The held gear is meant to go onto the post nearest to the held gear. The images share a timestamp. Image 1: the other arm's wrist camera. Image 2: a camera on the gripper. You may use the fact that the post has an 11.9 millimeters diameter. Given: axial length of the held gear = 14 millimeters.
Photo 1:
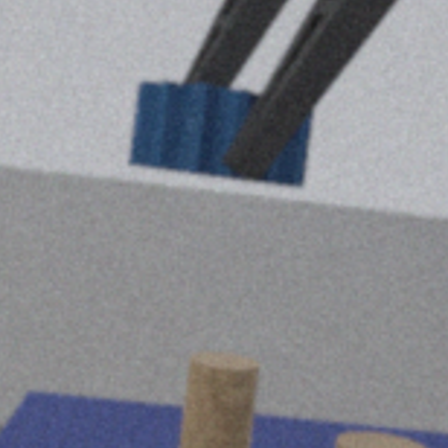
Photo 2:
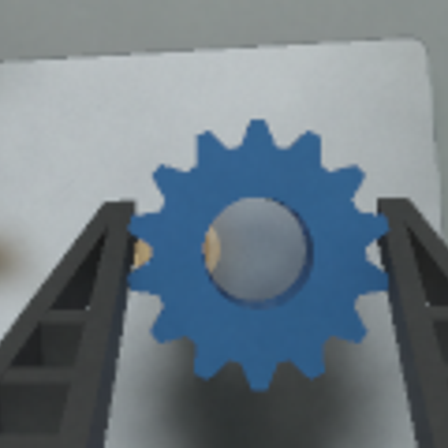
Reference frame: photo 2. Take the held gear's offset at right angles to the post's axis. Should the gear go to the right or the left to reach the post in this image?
The left
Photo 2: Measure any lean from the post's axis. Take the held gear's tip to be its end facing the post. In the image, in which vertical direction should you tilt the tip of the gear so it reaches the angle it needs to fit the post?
Down
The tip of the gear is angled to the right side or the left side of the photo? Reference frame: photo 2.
It is angled to the left side.
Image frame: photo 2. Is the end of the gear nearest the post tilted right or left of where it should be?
left
